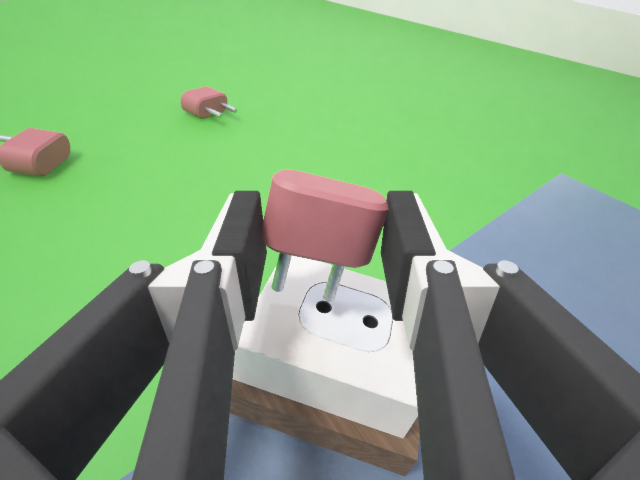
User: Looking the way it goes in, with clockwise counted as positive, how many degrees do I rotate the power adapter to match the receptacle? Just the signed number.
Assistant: +15
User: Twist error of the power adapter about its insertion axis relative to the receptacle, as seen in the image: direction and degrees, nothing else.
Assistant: counterclockwise 15°
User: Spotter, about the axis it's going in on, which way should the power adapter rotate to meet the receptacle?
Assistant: Clockwise
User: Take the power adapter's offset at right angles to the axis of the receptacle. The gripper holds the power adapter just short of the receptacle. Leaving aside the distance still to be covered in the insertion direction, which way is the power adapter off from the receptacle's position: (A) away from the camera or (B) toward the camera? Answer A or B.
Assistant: B
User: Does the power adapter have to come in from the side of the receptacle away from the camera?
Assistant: No
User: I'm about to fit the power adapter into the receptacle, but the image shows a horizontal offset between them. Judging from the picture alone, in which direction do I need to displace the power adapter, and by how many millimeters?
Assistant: Right, 17.9 mm.
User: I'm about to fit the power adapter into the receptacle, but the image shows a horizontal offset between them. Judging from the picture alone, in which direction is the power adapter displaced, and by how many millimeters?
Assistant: Left, 17.9 mm.
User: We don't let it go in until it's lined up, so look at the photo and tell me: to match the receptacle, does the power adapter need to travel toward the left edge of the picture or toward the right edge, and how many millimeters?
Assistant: Toward the right edge, 17.9 mm
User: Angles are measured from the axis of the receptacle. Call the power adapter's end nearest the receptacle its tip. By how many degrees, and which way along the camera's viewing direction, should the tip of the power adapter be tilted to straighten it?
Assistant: 15° away from the camera
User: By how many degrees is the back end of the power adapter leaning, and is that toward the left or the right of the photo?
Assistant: 3°, toward the right.
